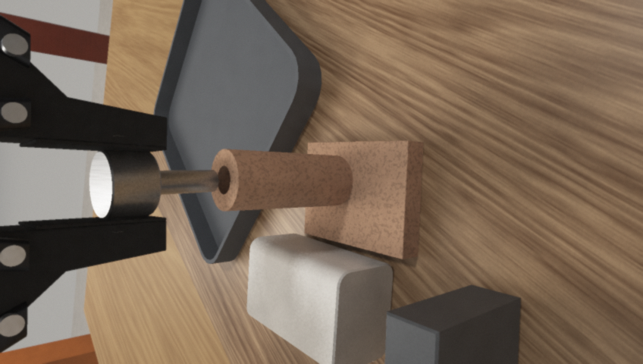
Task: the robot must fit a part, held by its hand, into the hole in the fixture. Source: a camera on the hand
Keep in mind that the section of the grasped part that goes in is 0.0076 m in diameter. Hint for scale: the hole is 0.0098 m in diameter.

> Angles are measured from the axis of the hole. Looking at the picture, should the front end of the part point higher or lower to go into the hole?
lower
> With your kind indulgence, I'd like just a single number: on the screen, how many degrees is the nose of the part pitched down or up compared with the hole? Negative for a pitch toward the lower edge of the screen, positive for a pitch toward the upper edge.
+2°
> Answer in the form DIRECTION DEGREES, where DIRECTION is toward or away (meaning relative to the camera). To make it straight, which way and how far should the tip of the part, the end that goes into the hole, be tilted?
toward 6
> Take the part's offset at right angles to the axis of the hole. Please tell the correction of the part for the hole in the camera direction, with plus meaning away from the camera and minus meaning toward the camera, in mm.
-4.2 mm
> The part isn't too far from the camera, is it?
Yes, it is.
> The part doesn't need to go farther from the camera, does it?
No, it doesn't.
